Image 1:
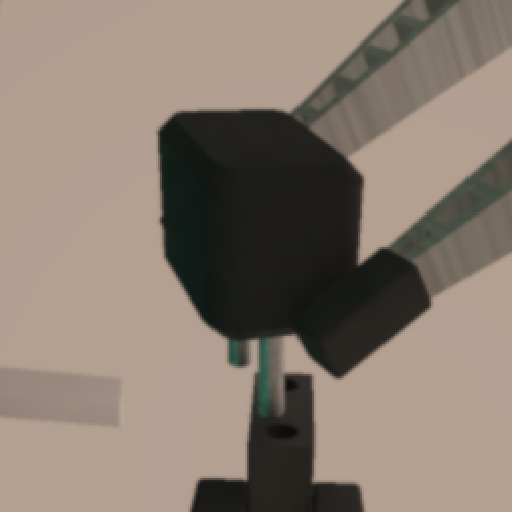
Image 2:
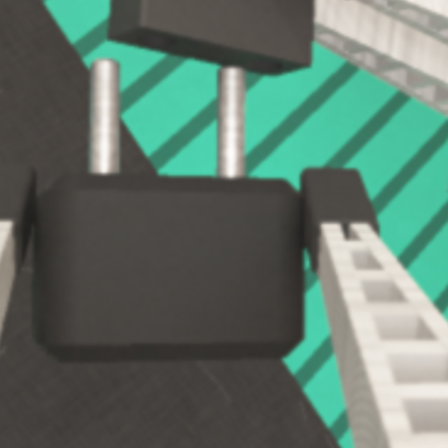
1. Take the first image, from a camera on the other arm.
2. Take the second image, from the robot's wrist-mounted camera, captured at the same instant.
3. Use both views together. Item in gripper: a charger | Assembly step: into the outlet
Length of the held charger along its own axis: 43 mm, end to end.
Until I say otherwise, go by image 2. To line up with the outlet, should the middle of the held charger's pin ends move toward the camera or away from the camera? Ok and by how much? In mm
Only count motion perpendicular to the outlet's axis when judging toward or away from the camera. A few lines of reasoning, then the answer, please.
Image 2: tip at [169, 63], outlet at [212, 53]
Image 1: tip at [254, 387], outlet at [282, 406]
Let g be the gap along the axis, d the offset away from image 2's camera, and s the offset to the right in image 2
s ≈ -6.2 mm
In image 2 it looks 2.0 mm out along the axis: 0.97 g + 0.25 d = 2.0
In image 1 it looks -5.1 mm across the axis (right is positive): -0.86 d + 0.5 s = -5.1
Solving: g = 1.5 mm, d = 2.3 mm
So: toward, 2.3 mm

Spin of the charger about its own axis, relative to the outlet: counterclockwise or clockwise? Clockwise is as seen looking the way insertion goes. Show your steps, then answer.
Across its tip, its midline runs from [91, 59] to [244, 68]
Matched to the outlet, that would run from [99, 54] to [234, 72]
So it's rolled about 19° counterclockwise
So: counterclockwise

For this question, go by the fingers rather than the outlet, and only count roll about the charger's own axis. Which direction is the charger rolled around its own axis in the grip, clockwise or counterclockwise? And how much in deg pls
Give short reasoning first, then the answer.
Across its tip, its midline runs from [91, 59] to [244, 68]
Square in the fingers, that would run from [91, 62] to [246, 65]
So it's rolled about 11° clockwise
So: clockwise, 11°

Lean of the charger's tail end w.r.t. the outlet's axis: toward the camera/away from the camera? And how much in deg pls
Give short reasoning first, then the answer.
If it were straight, the charger would be seen about 76° from end-on
It's seen about 79° from end-on
Its tail end leans 79 - 76 = 3° away from the camera, so its tip points toward the camera
So: away, 3°
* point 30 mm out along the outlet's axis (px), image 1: [288, 235]
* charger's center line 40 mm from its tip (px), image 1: [255, 156]
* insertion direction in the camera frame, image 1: [-0.07, 0.87, 0.49]
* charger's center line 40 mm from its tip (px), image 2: [166, 334]
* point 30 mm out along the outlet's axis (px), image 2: [198, 256]
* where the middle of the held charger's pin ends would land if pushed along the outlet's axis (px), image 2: [170, 54]
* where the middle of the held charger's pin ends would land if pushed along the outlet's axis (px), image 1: [254, 395]
